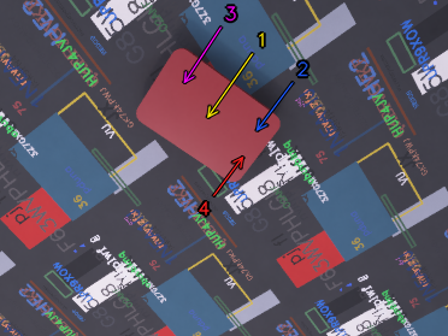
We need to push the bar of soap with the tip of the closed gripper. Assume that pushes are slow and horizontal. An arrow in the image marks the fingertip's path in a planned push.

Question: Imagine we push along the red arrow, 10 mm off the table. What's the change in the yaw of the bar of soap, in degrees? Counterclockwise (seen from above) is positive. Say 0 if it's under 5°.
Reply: 18
